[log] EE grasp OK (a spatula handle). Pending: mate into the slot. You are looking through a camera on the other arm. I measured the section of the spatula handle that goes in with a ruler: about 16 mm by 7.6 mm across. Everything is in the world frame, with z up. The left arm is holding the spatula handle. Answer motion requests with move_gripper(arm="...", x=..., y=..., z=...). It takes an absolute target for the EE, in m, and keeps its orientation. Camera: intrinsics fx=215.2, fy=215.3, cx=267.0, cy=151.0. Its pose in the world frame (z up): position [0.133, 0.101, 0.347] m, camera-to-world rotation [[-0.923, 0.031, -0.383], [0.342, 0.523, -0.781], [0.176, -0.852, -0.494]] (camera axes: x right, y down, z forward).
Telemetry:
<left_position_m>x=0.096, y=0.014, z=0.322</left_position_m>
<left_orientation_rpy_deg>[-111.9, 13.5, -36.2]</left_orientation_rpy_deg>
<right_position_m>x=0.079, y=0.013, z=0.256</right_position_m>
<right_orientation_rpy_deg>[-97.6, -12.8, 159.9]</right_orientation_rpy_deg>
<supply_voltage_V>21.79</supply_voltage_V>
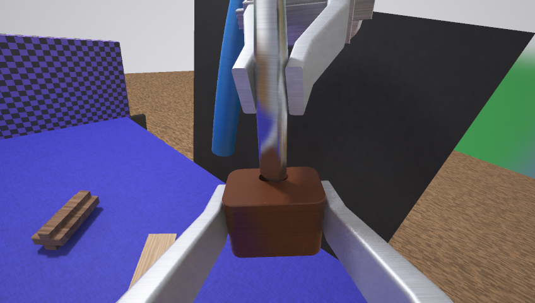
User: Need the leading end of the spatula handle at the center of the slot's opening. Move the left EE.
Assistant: move_gripper(arm="left", x=0.095, y=0.011, z=0.322)
